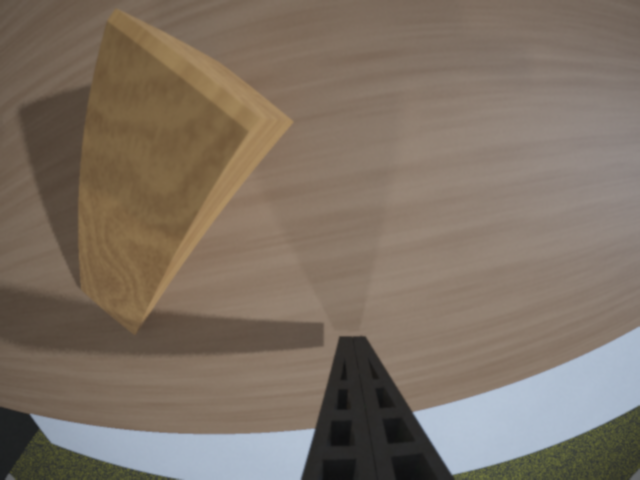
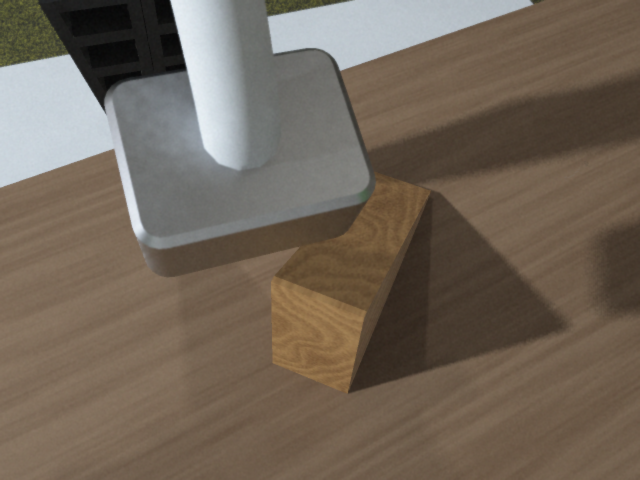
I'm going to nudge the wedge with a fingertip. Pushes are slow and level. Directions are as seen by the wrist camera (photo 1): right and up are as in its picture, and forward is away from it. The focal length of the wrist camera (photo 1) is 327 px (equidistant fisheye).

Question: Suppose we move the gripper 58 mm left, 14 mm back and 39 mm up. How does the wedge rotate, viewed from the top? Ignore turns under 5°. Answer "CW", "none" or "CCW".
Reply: CW

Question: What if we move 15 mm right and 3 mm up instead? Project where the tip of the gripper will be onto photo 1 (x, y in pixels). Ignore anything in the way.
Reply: [399, 336]

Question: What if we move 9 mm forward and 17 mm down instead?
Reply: [347, 385]

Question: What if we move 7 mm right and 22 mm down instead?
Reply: [369, 410]

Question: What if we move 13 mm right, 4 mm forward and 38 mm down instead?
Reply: [382, 441]
